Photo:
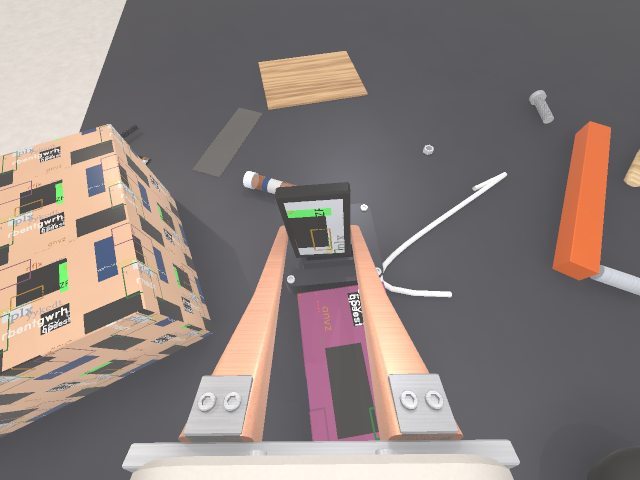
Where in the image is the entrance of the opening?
(333, 251)
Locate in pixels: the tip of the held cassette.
(322, 252)
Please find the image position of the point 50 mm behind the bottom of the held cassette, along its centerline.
(315, 207)
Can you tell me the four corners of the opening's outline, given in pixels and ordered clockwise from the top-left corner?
(305, 248), (359, 243), (361, 255), (305, 260)
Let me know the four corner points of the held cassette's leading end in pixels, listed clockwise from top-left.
(297, 250), (348, 247), (348, 254), (296, 257)
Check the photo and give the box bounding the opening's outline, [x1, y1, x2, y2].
[305, 243, 361, 260]
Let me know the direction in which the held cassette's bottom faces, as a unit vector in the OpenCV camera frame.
[0.10, 0.57, 0.82]
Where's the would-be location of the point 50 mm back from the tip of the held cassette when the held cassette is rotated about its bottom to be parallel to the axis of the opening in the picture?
(323, 216)
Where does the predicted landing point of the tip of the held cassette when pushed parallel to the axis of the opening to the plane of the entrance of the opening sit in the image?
(322, 254)
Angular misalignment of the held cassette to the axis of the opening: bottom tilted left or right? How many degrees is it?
Right, 6°
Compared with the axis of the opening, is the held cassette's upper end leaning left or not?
Yes
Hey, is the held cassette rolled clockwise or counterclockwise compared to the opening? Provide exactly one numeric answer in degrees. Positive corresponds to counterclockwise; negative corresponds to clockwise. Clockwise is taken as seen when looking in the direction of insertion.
-5
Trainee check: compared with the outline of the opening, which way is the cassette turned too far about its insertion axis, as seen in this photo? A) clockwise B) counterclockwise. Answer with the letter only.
A
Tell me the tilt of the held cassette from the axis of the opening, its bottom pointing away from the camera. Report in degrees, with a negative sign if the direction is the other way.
-7
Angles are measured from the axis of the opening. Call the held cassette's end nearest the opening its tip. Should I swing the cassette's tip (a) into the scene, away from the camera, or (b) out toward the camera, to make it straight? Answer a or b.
a
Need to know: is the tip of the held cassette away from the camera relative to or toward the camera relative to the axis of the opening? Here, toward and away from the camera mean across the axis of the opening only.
Toward
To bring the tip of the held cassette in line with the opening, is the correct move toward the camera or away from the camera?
Away
